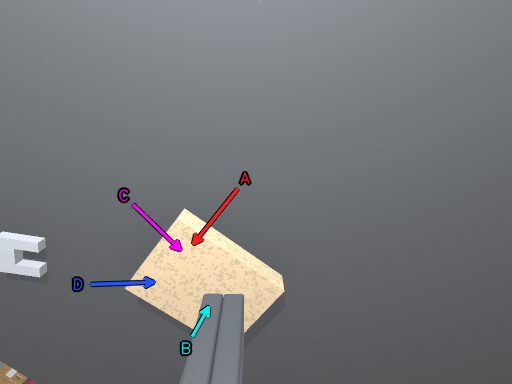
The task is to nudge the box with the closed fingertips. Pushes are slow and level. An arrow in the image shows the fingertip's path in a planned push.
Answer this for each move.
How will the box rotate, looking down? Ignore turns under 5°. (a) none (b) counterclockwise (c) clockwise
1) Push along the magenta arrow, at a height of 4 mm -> a
